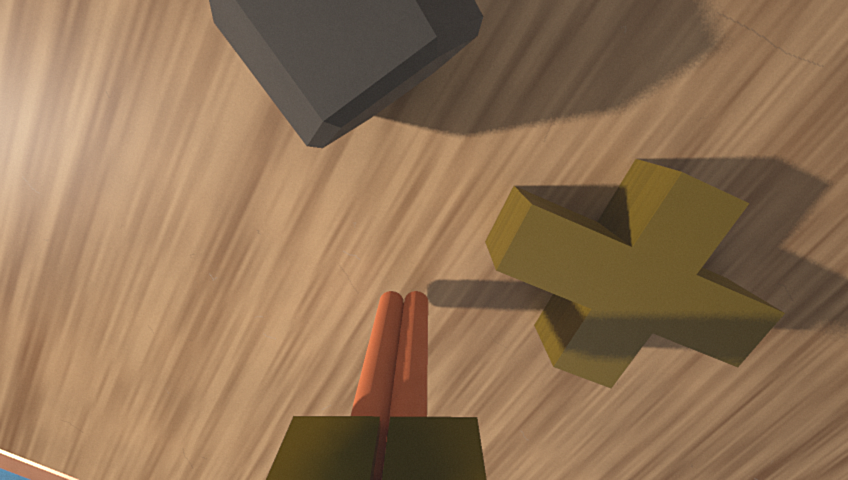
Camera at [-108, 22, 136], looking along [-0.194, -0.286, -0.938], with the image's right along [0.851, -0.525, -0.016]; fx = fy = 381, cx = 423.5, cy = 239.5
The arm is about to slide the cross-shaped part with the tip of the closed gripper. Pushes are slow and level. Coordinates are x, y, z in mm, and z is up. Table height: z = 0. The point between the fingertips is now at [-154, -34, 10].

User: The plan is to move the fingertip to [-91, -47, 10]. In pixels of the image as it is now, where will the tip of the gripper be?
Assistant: [574, 250]

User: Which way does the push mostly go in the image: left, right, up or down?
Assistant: right

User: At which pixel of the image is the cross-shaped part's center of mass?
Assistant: [623, 274]

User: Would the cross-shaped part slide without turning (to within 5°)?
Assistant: No.

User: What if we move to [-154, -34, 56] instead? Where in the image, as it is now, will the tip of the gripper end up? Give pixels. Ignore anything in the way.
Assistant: [392, 392]

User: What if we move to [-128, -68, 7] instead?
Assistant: [505, 333]

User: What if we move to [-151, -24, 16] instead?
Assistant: [394, 286]

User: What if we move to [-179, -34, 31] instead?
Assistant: [338, 368]

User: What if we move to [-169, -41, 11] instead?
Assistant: [381, 335]

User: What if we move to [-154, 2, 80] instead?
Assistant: [268, 347]
